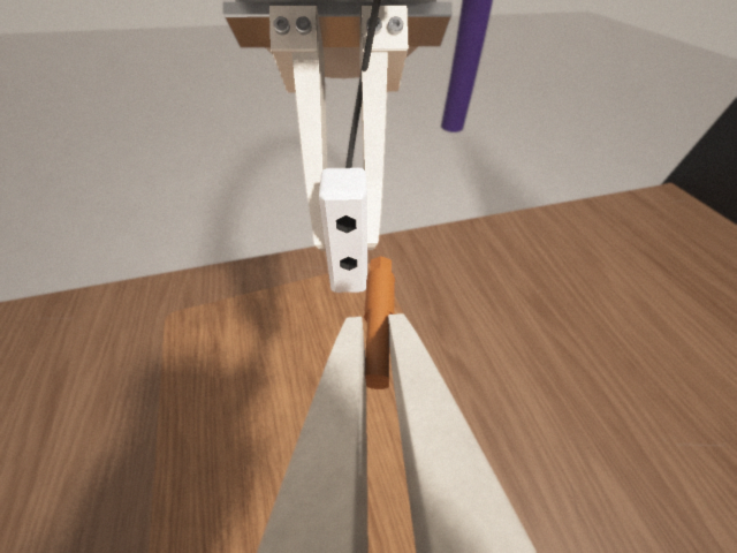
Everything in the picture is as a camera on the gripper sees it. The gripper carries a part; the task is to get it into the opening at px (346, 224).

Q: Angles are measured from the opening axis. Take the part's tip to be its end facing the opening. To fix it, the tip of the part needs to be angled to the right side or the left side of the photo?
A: It needs to be angled to the left side.
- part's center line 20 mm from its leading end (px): (379,315)
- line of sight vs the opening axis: 39°
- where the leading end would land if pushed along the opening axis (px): (378,236)
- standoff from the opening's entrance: 13.8 mm
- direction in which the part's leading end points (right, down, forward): [0.05, -0.82, 0.57]
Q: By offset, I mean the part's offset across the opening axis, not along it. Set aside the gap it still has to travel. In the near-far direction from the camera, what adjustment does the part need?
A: Move it nearer the camera.
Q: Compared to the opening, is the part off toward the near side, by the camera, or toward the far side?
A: Toward the far side, 6.2 mm.
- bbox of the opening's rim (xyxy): [335, 215, 356, 233]
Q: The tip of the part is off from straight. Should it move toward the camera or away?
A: away
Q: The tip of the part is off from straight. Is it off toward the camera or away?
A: toward
